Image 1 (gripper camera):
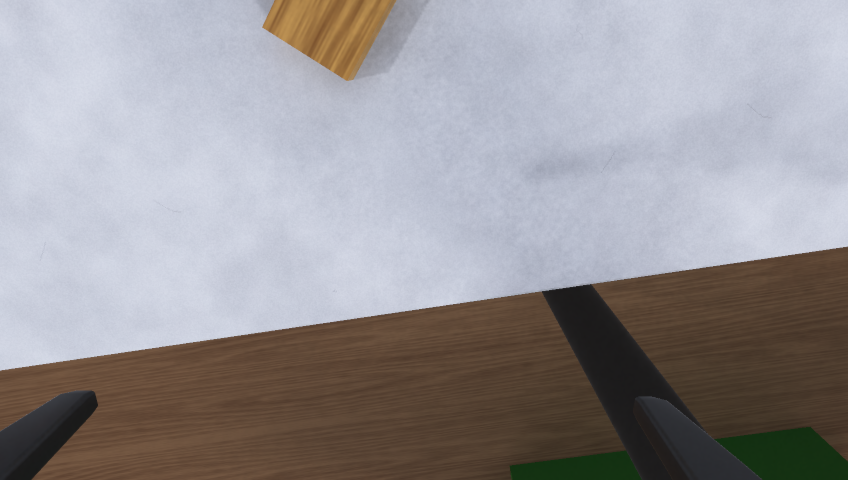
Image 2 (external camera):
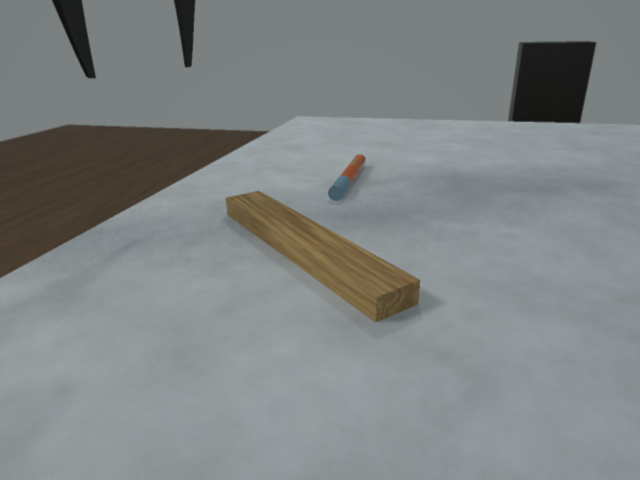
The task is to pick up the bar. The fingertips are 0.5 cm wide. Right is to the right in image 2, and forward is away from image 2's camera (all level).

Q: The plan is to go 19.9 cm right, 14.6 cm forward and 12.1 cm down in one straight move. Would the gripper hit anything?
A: No
